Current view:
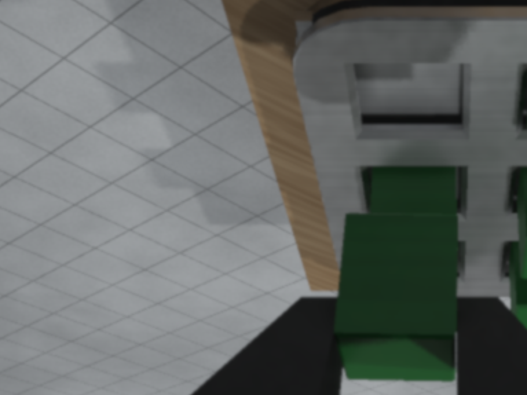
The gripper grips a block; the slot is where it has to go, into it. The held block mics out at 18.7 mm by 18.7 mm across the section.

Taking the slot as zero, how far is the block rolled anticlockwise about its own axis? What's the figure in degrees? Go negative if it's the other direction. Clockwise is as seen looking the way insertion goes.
0

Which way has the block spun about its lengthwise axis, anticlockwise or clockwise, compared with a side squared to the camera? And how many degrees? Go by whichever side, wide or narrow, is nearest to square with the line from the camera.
anticlockwise, 4 deg

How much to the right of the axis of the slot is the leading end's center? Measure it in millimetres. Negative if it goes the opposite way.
0

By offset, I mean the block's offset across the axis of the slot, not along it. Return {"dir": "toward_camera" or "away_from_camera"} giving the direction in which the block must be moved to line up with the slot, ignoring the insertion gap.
{"dir": "away_from_camera"}

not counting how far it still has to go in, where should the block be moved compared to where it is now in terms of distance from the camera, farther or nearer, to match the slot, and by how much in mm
farther, 4 mm
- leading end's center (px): (404, 240)
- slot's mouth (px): (410, 103)
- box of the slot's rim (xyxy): [351, 68, 464, 135]
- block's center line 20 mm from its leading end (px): (398, 346)
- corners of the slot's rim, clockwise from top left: (351, 68), (464, 68), (462, 135), (361, 135)
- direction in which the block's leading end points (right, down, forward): [0.02, -0.85, 0.53]
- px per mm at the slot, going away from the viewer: 3.2
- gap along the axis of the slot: 34 mm
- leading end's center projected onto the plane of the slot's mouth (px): (409, 90)
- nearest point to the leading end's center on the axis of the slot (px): (405, 251)
